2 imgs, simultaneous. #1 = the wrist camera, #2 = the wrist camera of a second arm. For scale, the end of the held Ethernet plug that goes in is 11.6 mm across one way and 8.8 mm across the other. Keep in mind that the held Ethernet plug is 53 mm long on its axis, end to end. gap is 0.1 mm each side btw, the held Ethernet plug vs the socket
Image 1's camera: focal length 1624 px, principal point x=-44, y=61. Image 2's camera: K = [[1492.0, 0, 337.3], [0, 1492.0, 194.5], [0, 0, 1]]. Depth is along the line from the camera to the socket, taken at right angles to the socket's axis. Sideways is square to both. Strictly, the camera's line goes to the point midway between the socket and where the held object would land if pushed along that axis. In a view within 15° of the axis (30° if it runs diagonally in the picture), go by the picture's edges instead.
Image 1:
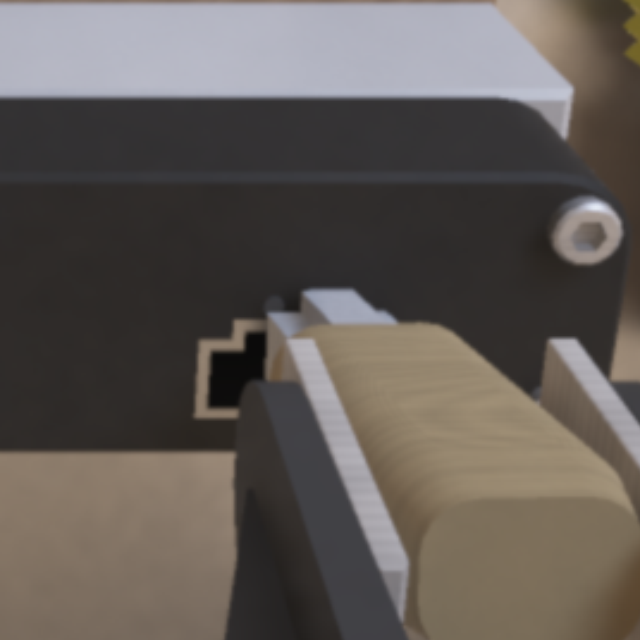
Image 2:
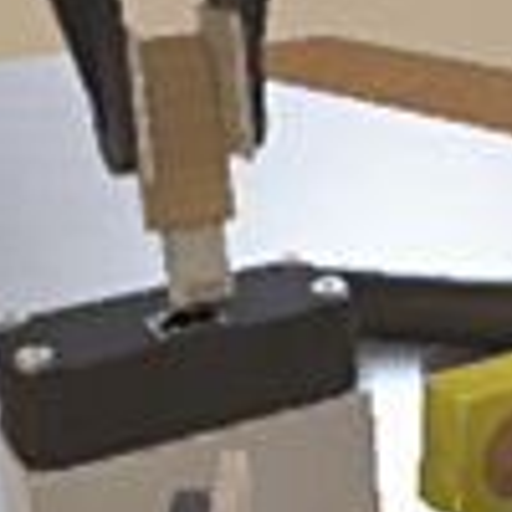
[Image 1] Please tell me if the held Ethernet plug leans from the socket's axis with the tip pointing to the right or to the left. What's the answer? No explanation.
Left
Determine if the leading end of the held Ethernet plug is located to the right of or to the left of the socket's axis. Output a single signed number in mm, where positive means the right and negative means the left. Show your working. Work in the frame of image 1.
Tip at x=325, y=344, socket at x=267, y=379
Gap along the axis ≈ 1.5 mm
Pushed straight in, it lands at x=322, y=336
Its miss has a component of 66.2 px to the right
Scale that way ≈ 10.14 px/mm
Offset = 66.2 / 10.14 = 6.5 mm
Answer: 6.5
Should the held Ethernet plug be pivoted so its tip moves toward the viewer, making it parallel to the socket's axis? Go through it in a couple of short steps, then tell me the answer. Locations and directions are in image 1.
If it were straight, the held Ethernet plug would be seen about 33° from end-on
It's seen about 22° from end-on
Its rear end leans 33 - 22 = 11° toward the viewer, so its tip points away from the viewer
Answer: Yes
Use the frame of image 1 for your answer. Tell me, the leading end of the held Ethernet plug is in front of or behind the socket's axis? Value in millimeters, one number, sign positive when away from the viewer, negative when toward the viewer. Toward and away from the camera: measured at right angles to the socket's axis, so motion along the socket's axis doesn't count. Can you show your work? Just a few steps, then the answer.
Image 1: tip at x=325, y=344, socket at x=267, y=379
Image 2: tip at x=202, y=300, socket at x=186, y=320
Let g be the gap along the axis, d the offset away from image 1's camera, and s the offset to the right in image 1
s ≈ 6.5 mm
In image 1 it looks -1.6 mm out along the axis: 0.55 g + 0.84 d - 0.03 s = -1.6
In image 2 it looks 3.7 mm out along the axis: 0.93 g - 0.29 d + 0.23 s = 3.7
Solving: g = 1.5 mm, d = -2.7 mm
Answer: -2.7
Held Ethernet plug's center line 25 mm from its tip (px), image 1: x=403, y=432
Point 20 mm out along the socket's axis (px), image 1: x=307, y=500
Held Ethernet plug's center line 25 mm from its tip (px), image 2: x=184, y=176
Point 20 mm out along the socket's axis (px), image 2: x=176, y=223
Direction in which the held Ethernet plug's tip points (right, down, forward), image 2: [0.14, 0.99, 0.08]
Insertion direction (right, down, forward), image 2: [0.07, 0.95, 0.31]
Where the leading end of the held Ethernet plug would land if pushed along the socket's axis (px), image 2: x=202, y=306
